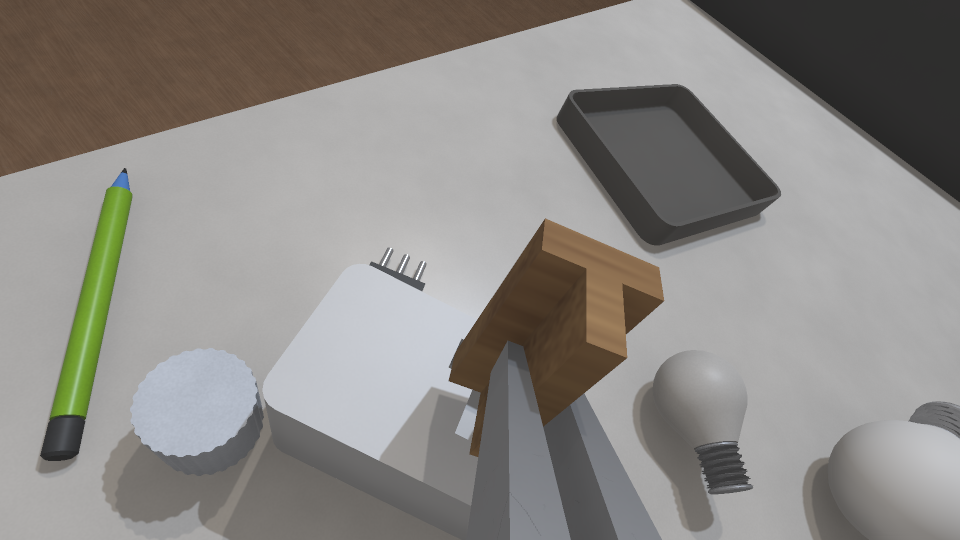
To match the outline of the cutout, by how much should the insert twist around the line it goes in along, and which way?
Clockwise, 8.5°.

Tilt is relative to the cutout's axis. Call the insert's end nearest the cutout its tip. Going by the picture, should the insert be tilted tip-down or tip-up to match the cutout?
tip-up

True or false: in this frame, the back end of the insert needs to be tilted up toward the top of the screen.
False

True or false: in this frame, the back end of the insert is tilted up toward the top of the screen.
True

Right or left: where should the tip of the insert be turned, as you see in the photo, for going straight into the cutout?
right

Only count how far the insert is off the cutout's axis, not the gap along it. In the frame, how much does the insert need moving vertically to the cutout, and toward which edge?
8.3 mm, toward the top edge

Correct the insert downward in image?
No

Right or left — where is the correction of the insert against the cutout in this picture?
Right

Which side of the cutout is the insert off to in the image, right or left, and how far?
Left, 3.1 mm
